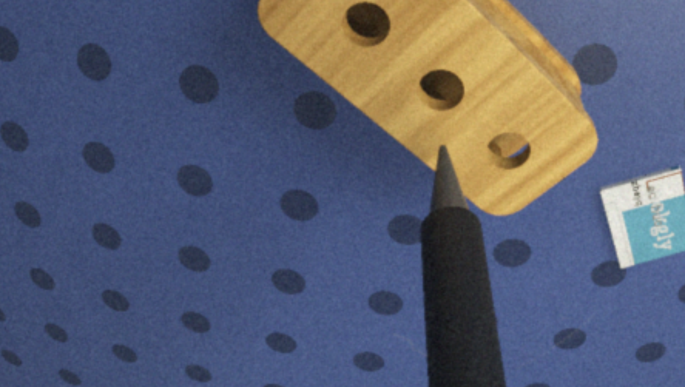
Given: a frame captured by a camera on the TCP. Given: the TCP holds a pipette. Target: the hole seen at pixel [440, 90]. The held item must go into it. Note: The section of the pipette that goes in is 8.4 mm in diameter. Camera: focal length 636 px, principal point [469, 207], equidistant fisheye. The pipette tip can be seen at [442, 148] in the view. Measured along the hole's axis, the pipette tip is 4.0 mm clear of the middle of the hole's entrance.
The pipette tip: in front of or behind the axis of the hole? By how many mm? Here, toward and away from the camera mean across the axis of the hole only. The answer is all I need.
Behind, 11.4 mm
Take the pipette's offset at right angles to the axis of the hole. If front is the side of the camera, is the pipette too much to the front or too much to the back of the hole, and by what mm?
Too much to the back, 11.4 mm.
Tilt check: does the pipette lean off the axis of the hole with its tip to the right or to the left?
Left
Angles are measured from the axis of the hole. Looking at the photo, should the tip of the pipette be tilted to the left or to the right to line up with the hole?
To the right.
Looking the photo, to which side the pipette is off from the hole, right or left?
Right
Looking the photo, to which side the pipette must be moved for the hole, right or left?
Left
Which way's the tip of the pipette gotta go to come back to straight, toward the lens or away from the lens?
Away
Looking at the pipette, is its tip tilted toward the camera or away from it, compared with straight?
toward
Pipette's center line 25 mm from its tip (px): [450, 227]
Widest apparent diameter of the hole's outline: 47 px
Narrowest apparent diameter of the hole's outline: 41 px
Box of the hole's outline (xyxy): [417, 69, 464, 110]
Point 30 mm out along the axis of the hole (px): [434, 173]
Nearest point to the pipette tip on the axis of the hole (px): [440, 99]
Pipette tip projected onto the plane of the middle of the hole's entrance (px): [443, 138]
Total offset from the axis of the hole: 11.5 mm
